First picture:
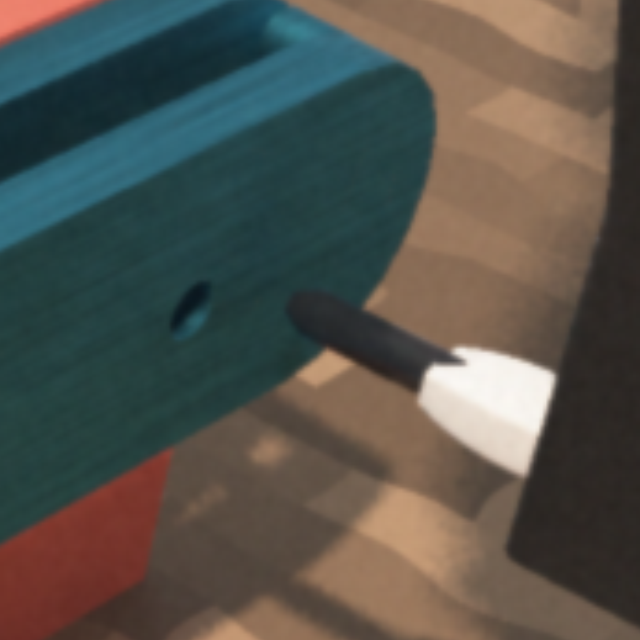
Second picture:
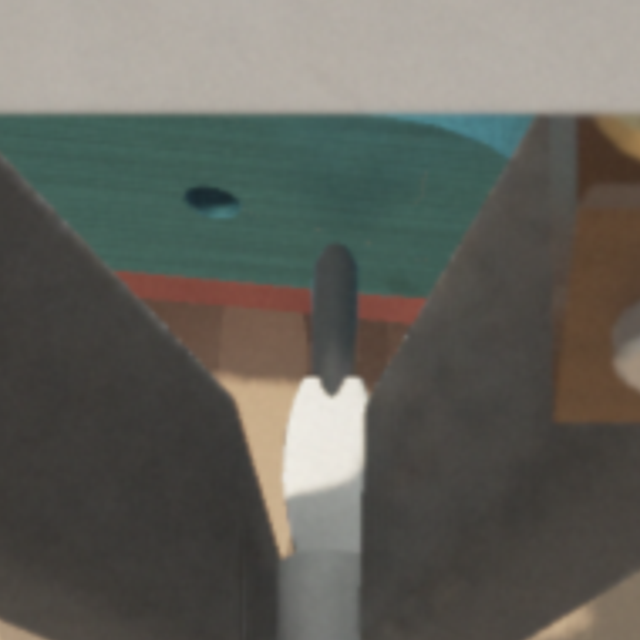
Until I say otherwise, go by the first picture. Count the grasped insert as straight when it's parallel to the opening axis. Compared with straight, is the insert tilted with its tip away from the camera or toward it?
It's tilted with its tip toward the camera.
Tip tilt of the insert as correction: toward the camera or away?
As correction, the tip should be tilted 5° away from the camera.
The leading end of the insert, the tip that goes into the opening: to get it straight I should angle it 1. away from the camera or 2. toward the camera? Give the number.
1
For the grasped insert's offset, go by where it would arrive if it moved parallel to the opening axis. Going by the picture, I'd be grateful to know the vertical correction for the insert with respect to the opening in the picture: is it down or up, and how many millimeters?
Down, 4.2 mm
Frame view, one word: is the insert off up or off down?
up
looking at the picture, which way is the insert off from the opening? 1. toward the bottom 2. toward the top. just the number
2
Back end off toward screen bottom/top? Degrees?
Toward screen top, 4°
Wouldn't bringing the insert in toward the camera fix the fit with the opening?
Yes
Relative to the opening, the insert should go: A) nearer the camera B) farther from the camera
A
